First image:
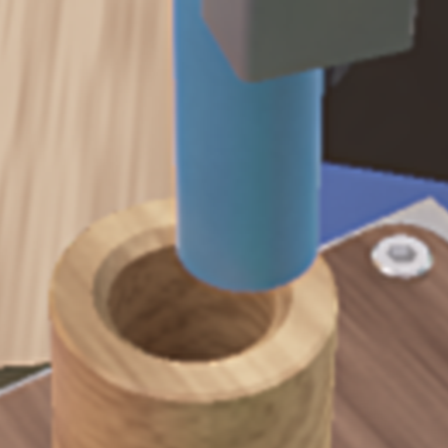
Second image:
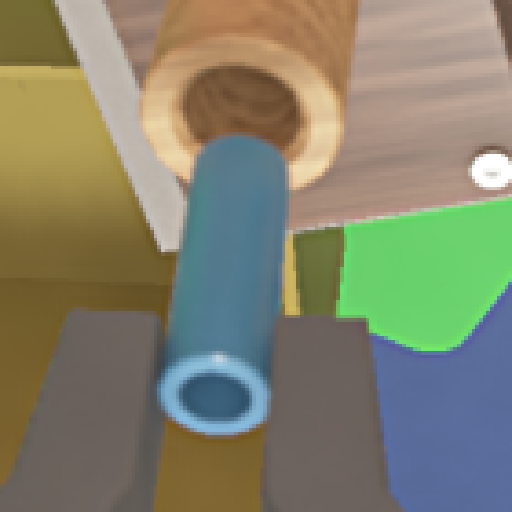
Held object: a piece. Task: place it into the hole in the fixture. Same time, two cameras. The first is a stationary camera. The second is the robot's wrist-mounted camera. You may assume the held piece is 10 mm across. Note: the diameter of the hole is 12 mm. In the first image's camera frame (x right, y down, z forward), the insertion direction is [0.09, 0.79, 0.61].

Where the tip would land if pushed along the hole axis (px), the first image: (246, 276)
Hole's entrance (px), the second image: (240, 121)
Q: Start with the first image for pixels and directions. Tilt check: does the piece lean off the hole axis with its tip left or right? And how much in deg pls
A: Right, 1 degree
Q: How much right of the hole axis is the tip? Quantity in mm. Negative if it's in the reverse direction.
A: 3.9
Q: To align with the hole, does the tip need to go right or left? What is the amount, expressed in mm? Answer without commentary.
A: Left, 3.9 mm
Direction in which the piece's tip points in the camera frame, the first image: [0.10, 0.82, 0.57]
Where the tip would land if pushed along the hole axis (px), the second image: (244, 154)
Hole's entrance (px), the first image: (191, 291)
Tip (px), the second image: (241, 174)
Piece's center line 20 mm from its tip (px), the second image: (224, 313)
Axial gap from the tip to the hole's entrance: 3.2 mm
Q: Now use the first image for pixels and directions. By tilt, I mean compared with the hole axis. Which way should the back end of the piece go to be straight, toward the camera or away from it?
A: Toward the camera, by 3°.
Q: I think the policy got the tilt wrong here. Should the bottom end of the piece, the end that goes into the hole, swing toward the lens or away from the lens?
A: away
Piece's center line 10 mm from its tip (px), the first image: (247, 134)
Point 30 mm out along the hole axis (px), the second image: (197, 331)
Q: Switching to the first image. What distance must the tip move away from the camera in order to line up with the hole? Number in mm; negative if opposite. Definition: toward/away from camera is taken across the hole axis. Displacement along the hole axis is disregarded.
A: -1.7
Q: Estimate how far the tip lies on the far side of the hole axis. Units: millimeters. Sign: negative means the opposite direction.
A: 1.7
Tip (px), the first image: (247, 244)
